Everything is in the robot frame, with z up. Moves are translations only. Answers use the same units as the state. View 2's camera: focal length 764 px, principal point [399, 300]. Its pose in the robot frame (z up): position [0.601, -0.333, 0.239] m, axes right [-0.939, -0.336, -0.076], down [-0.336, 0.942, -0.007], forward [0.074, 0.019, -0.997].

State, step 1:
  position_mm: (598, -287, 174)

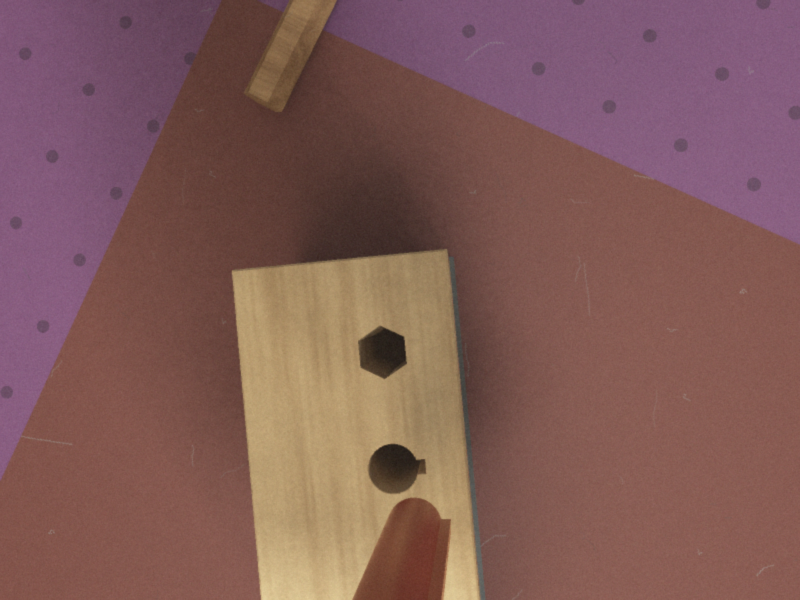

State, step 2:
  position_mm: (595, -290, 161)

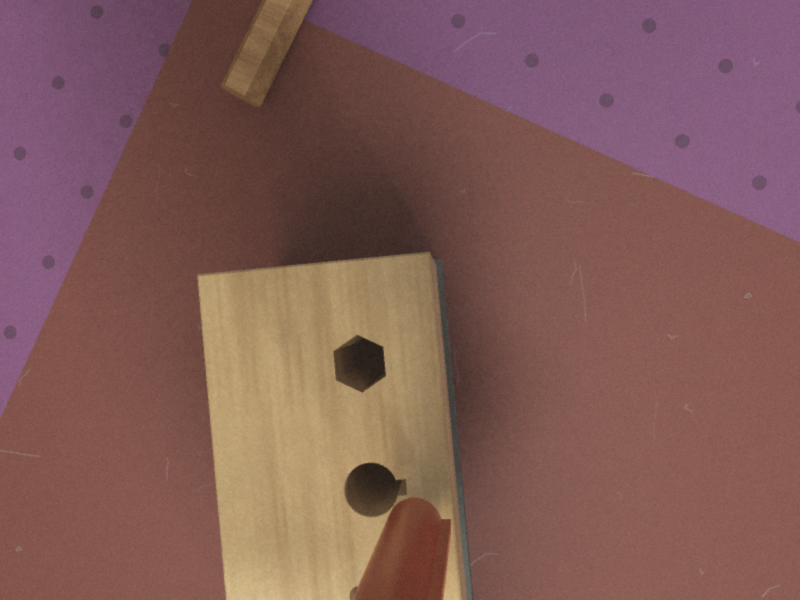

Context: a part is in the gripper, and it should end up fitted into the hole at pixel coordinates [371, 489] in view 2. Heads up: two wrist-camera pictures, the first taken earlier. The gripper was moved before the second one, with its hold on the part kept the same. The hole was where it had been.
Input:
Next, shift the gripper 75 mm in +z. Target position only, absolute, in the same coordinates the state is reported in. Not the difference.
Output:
(595, -290, 236)

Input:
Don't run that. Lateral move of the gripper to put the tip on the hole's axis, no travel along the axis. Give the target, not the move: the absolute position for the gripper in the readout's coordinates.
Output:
(606, -292, 161)
